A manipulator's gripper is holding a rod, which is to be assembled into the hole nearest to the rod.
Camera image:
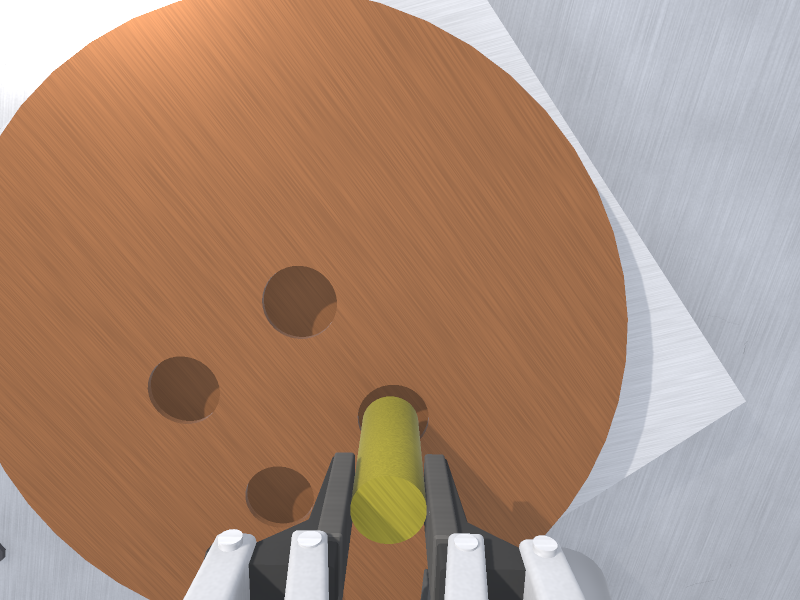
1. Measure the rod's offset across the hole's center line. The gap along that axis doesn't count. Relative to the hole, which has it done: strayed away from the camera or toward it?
away
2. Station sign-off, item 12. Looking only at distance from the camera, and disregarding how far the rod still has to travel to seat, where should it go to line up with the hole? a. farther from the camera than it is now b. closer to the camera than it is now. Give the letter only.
b
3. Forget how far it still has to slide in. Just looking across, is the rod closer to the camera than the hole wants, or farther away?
farther away
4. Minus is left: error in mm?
-0.9 mm
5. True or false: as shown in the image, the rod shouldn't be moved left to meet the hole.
True
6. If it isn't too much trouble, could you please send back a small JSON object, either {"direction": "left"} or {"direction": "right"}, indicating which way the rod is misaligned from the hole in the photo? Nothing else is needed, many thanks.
{"direction": "left"}
